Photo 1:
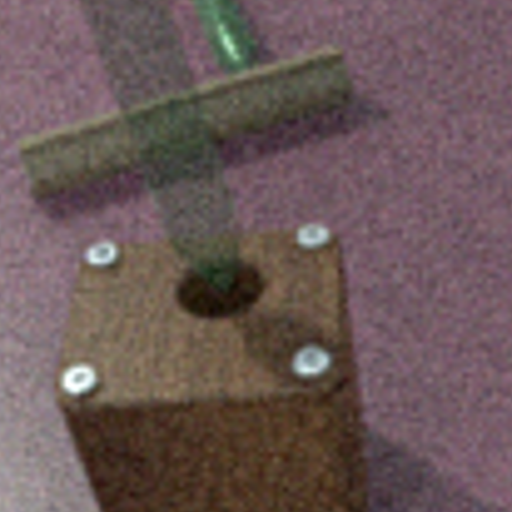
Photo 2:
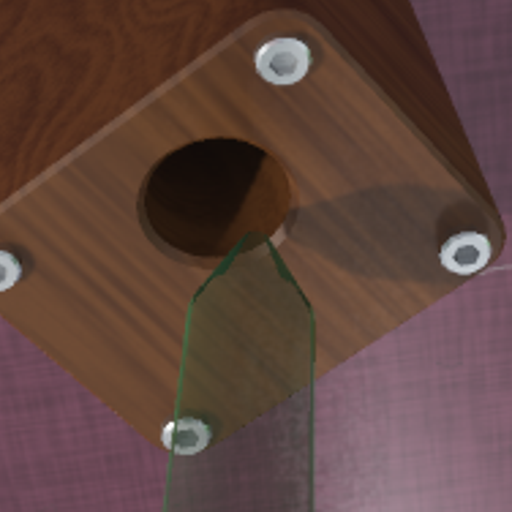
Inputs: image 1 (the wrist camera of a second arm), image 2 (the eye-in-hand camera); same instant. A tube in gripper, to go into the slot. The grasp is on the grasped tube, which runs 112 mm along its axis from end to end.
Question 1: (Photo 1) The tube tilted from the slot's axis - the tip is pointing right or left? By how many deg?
6° right
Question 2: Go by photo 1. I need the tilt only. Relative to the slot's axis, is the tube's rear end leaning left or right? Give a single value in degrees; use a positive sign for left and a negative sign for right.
6
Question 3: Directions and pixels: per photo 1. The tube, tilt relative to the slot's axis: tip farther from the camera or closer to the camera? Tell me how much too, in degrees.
6° closer
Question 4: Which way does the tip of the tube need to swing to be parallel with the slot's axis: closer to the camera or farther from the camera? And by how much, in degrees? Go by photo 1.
6° farther
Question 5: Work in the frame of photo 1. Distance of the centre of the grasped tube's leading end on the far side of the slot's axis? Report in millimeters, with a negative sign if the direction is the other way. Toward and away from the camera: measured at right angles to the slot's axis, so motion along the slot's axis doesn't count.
-5
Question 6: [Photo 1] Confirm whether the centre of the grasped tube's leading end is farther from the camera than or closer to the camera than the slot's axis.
closer
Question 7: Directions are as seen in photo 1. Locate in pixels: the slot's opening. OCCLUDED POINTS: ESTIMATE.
(220, 285)
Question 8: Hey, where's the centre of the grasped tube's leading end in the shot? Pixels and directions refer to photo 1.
(223, 285)
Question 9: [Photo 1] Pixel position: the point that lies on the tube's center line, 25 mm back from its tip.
(185, 177)
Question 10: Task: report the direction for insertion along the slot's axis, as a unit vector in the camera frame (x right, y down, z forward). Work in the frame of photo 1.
[0.06, 0.69, 0.72]
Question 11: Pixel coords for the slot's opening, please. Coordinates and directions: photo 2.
(218, 204)
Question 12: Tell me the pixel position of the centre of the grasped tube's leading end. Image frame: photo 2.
(256, 242)
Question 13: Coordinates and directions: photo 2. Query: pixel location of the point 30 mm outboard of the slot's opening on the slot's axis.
(242, 402)
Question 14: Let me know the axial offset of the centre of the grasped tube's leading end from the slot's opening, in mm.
4
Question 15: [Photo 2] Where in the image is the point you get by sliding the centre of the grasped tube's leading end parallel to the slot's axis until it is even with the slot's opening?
(252, 220)
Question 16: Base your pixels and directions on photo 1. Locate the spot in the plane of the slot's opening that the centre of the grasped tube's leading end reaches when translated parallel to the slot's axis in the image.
(227, 300)
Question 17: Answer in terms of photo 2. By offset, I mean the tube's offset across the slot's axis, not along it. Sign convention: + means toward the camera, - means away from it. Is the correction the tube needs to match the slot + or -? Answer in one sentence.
The correction is +.
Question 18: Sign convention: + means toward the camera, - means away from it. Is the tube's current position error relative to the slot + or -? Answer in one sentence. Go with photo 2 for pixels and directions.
The error is -.
